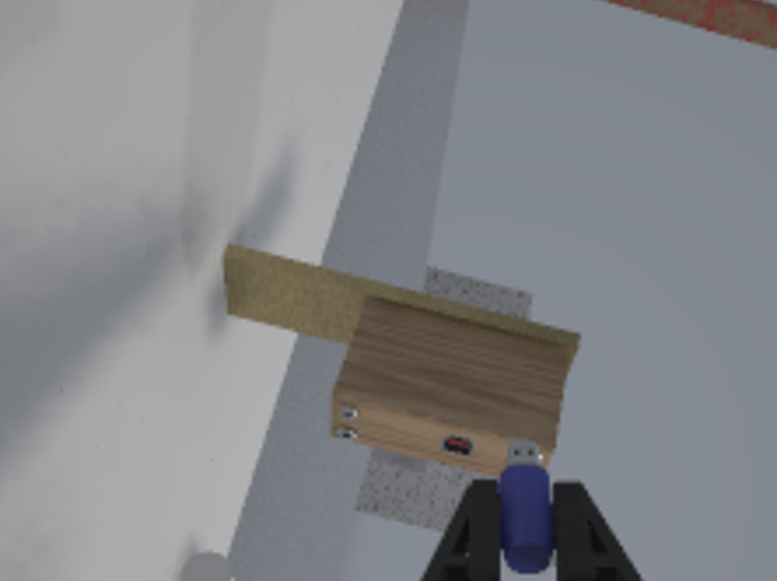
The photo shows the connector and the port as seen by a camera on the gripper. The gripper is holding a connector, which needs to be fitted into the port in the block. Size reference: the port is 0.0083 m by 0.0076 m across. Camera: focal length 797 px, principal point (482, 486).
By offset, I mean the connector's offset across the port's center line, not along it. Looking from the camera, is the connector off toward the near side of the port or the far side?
Near side

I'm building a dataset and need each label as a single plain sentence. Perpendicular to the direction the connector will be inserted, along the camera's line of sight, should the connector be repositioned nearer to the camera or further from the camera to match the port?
It should be repositioned further from the camera.

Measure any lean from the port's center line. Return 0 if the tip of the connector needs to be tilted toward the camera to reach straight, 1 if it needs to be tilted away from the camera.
0

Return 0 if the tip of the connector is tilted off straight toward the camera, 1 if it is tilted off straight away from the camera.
1

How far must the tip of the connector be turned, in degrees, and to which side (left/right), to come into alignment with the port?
6 degrees, right

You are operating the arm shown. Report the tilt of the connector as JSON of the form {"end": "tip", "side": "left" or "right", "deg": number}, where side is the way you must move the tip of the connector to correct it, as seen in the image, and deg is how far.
{"end": "tip", "side": "right", "deg": 6}

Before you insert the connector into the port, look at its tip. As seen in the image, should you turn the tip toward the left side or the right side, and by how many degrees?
The right side, 6 degrees

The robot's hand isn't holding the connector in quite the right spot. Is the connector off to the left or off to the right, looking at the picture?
It's off to the right.

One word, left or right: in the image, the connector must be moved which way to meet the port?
left
